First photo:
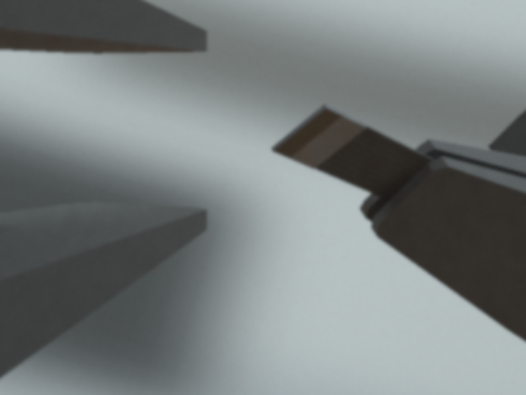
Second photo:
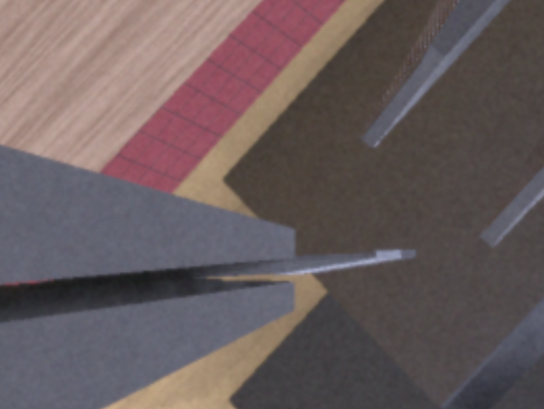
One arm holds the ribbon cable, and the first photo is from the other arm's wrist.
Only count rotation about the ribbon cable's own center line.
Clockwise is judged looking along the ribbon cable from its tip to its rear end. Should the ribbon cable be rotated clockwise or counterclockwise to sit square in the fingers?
counterclockwise

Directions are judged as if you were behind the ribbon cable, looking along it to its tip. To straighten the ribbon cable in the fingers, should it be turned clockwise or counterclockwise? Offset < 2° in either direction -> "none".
clockwise

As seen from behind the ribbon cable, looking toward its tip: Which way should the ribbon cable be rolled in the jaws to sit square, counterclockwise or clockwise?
clockwise
